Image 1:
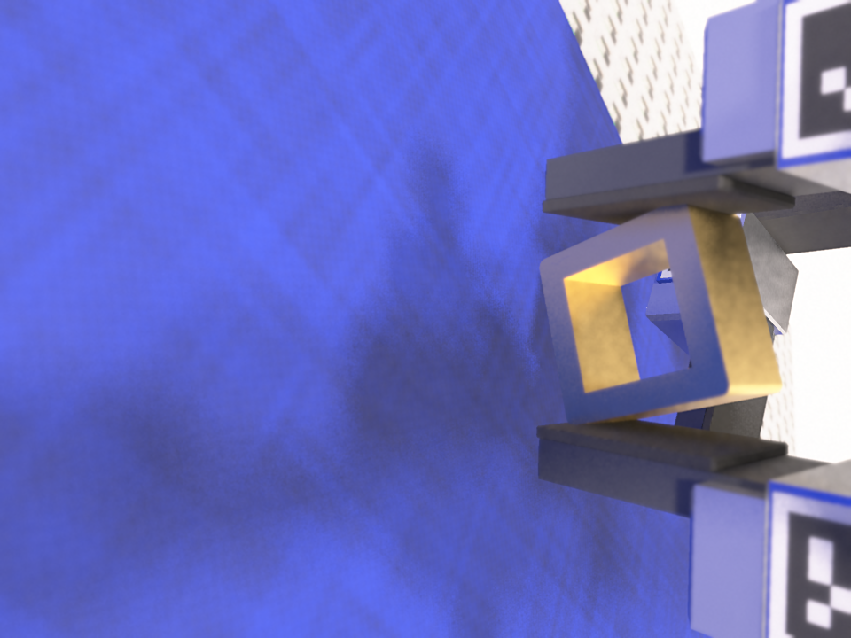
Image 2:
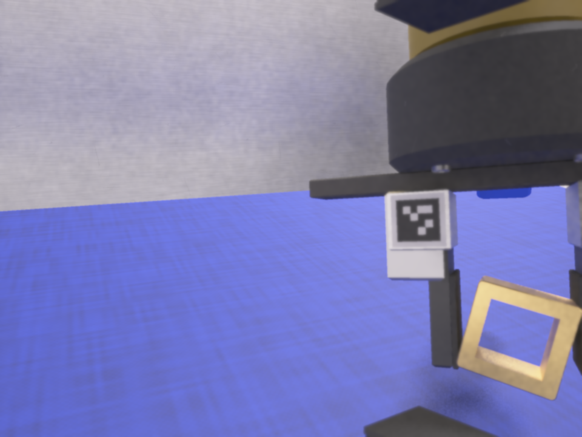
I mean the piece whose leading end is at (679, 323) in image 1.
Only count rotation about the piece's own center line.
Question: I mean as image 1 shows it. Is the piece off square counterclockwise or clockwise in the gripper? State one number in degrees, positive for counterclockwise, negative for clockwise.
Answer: 16
